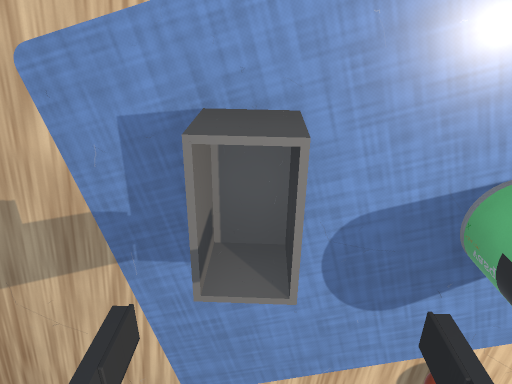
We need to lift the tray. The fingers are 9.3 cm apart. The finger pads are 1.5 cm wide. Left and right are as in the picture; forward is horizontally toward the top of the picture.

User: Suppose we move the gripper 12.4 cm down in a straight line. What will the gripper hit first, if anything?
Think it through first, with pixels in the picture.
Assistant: Path of the gripper's tip: [278, 325] to [273, 178]
Height above the table: 11.4 cm to -1.0 cm
After 11.5 cm, a finger hits the table at [352, 174].
Answer: The table
